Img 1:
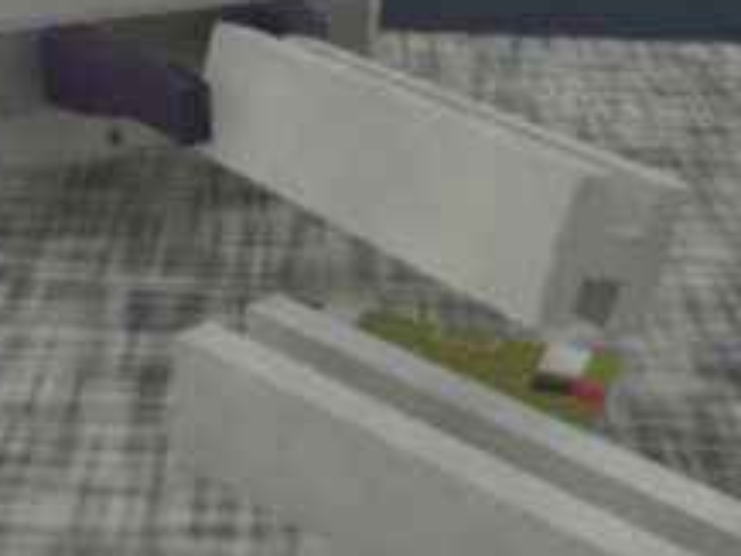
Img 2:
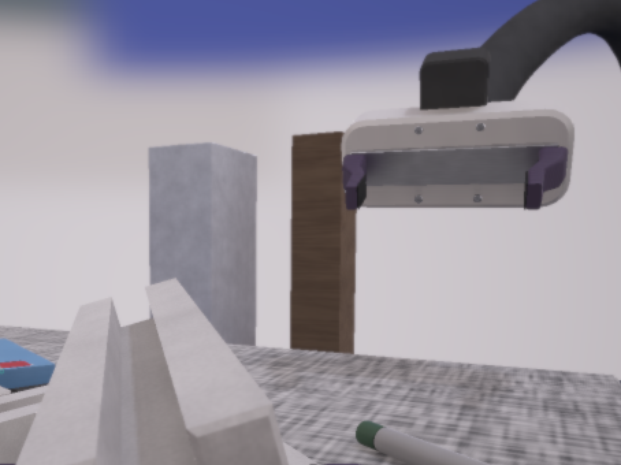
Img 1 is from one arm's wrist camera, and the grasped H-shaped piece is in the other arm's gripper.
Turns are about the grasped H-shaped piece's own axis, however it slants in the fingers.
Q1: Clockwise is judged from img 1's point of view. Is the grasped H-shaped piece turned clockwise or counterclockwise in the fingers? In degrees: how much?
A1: Clockwise, 16 degrees
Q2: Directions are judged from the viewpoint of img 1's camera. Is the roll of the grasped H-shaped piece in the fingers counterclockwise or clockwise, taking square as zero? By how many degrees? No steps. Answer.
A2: Clockwise, 16 degrees
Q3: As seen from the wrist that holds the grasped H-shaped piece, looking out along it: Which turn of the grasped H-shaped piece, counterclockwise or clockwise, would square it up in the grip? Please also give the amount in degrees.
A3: Clockwise, 16 degrees
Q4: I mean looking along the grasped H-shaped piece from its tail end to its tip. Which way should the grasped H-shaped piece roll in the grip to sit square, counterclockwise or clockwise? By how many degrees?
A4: Clockwise, 16 degrees
